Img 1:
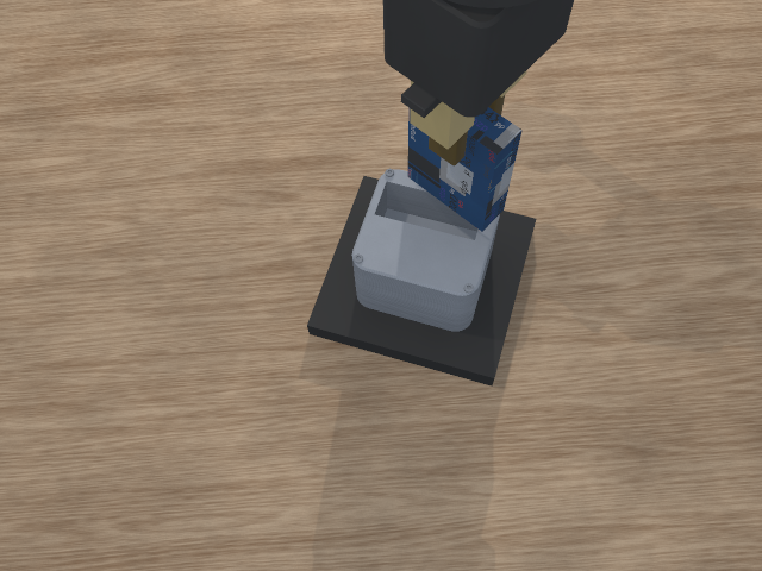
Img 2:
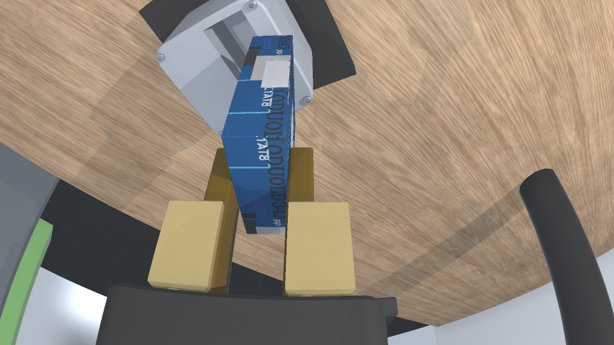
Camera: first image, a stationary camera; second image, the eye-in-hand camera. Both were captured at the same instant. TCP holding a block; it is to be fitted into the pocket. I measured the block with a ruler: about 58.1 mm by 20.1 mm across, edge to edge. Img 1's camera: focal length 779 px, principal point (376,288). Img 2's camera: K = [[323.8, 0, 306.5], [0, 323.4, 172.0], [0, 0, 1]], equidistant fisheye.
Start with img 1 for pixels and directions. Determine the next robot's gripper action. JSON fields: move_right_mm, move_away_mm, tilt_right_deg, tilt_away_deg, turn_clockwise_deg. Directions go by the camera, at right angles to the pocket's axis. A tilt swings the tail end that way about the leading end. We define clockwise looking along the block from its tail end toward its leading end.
{"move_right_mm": -14.3, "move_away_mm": -7.7, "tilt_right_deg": 0, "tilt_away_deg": 0, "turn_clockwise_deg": -25}
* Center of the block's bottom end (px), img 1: (455,193)
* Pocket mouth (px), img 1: (429,210)
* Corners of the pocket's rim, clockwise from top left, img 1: (386,181), (485,205), (474,240), (374,214)
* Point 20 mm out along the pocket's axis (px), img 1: (431,192)
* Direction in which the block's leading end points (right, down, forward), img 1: [0.03, 0.43, 0.90]
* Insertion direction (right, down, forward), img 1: [0.03, 0.43, 0.90]
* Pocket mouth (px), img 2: (250,65)
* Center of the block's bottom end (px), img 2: (275,83)
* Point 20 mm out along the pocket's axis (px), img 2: (245,83)
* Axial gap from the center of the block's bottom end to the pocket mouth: 9.2 mm
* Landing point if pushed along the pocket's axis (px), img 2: (277,74)
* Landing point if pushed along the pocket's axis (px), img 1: (454,201)
